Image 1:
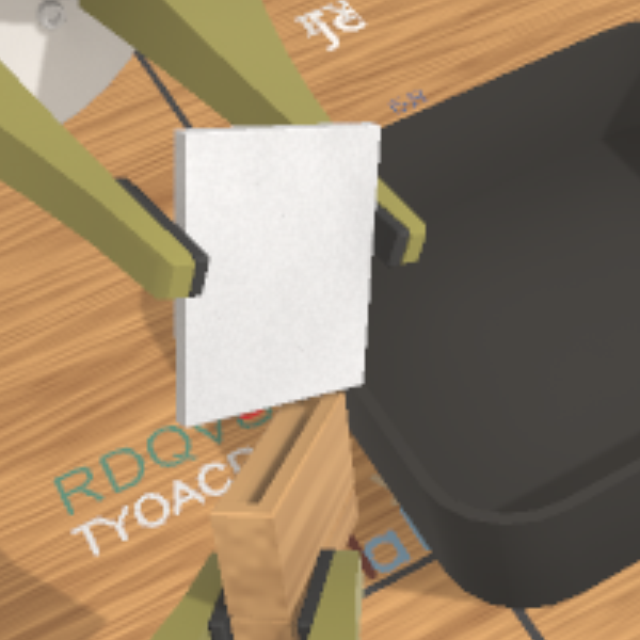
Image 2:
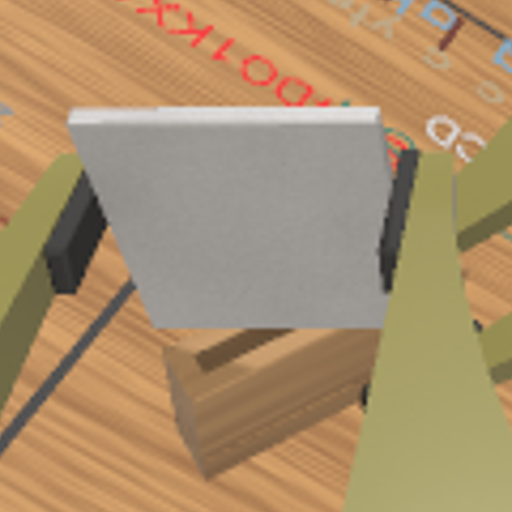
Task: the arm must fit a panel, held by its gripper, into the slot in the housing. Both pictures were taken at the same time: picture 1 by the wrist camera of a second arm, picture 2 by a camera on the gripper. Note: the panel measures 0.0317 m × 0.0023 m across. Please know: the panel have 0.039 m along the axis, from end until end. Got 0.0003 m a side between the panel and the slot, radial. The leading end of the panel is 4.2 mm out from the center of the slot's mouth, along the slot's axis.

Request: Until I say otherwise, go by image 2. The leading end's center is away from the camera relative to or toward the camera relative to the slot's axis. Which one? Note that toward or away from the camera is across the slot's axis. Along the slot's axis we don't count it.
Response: toward

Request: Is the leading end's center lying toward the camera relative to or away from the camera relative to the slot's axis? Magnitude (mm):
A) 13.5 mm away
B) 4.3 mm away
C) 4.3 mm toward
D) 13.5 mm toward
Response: C

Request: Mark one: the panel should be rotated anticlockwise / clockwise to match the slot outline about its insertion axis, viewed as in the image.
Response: anticlockwise

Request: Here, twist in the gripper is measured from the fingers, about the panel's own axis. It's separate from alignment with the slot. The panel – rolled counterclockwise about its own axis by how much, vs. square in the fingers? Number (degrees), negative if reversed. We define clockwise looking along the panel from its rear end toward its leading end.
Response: 0.0

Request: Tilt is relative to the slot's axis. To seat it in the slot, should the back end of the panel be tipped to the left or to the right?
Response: right

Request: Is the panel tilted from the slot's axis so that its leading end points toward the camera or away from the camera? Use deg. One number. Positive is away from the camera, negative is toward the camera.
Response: -5.0

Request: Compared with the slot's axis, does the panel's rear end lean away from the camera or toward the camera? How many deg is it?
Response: away, 5.0°
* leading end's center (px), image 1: [275, 402]
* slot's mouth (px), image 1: [282, 446]
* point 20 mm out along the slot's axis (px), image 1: [263, 314]
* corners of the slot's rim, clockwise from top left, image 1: [303, 397], [322, 397], [258, 503], [236, 502]
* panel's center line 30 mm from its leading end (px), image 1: [282, 194]
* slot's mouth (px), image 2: [319, 305]
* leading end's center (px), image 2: [287, 321]
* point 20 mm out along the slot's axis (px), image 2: [317, 220]
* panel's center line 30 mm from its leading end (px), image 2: [239, 167]
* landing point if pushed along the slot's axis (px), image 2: [288, 338]
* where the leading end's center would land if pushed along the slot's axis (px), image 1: [279, 428]
